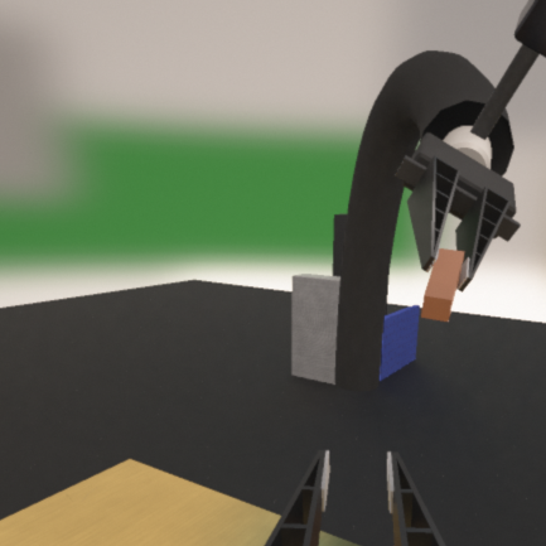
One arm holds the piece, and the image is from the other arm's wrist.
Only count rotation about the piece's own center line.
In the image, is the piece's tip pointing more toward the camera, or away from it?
toward

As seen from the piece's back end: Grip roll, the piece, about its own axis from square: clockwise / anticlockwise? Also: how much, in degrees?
clockwise, 26°

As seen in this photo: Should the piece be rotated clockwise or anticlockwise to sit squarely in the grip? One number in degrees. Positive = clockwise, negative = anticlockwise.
26

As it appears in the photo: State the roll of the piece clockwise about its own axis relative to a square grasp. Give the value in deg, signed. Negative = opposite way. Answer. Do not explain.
-26
